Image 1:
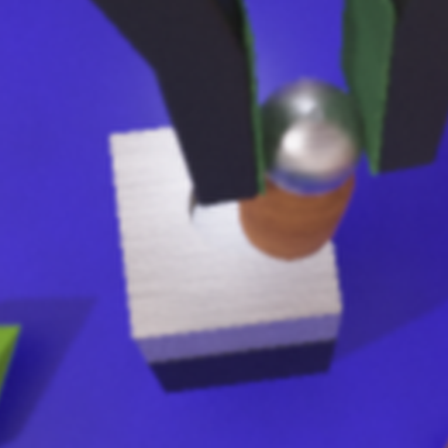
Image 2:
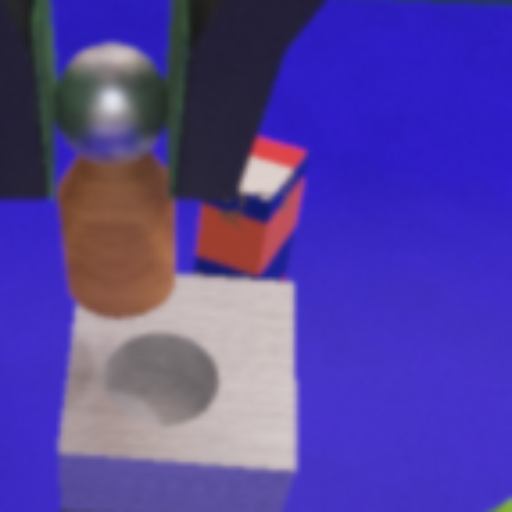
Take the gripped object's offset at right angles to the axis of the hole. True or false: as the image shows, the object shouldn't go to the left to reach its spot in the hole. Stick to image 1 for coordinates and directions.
False
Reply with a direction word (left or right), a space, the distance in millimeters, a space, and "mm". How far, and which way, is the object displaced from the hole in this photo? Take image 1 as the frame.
right 8 mm
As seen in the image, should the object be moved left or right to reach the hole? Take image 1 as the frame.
Left
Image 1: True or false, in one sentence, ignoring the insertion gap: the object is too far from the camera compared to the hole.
False, it is not too far from the camera.
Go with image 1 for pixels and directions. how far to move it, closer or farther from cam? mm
farther, 7 mm
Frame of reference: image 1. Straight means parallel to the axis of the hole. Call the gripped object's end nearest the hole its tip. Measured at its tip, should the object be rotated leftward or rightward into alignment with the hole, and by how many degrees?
Rightward, 4°
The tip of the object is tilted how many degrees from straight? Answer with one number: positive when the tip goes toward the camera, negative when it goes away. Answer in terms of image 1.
-3°
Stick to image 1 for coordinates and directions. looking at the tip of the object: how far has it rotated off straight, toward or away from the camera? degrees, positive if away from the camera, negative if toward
+3°
